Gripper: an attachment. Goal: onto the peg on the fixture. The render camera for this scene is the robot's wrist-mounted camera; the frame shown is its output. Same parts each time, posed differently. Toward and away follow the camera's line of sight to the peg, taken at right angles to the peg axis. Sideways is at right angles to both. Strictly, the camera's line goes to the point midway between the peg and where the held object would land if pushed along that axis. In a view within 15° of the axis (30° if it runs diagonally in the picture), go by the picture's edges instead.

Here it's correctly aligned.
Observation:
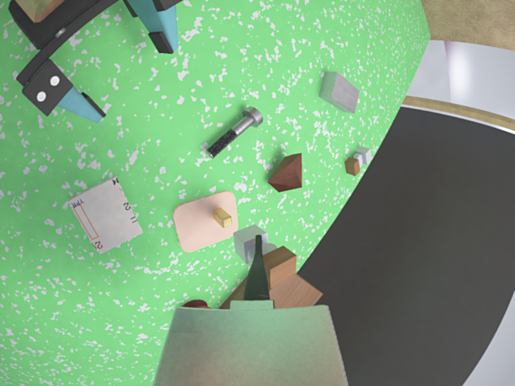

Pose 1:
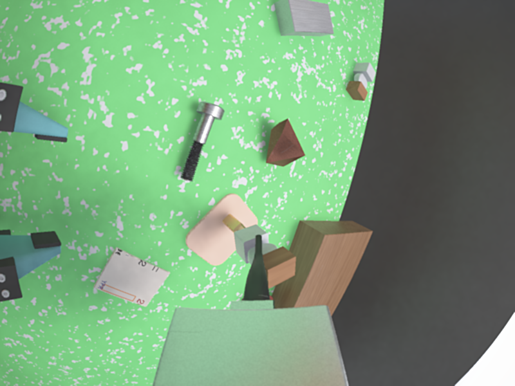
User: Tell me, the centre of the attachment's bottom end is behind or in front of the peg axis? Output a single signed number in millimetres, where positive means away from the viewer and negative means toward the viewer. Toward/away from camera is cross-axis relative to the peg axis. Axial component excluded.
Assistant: 0

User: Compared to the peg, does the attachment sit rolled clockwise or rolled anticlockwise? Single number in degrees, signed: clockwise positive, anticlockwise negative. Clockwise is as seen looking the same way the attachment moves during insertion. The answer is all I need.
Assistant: 31

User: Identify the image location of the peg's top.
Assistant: (240, 230)

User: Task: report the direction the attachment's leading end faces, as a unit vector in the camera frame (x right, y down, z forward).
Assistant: [-0.52, -0.33, 0.78]

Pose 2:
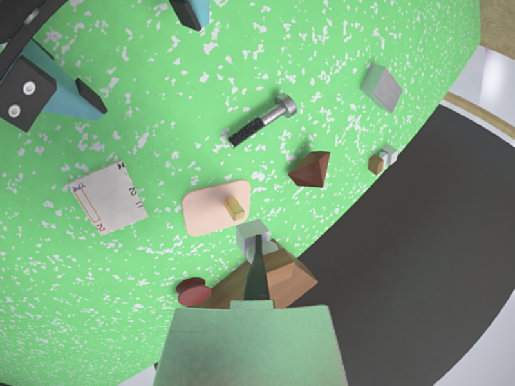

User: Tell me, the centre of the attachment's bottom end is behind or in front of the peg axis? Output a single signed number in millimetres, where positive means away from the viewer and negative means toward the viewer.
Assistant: -1

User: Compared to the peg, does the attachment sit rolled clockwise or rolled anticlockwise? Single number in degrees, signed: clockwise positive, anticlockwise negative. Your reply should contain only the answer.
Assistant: 0

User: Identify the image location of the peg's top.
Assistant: (239, 216)

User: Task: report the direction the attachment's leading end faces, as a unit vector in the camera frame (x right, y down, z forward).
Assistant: [-0.45, -0.50, 0.74]

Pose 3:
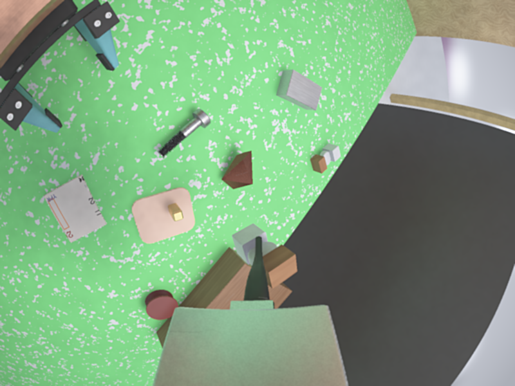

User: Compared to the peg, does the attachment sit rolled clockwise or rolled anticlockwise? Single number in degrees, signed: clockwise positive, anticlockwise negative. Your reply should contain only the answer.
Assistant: -9

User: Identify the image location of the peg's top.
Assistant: (178, 216)

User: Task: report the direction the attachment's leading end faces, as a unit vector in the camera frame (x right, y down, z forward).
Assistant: [-0.56, -0.33, 0.76]
